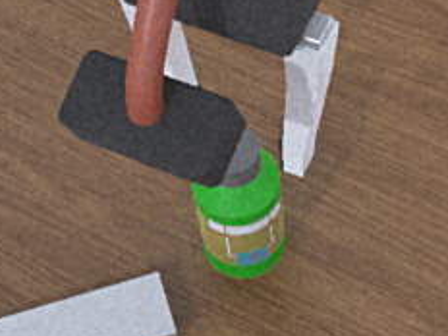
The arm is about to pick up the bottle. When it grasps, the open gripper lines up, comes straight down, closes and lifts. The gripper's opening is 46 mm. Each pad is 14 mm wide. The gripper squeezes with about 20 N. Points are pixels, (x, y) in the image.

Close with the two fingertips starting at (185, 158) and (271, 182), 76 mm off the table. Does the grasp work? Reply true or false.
true
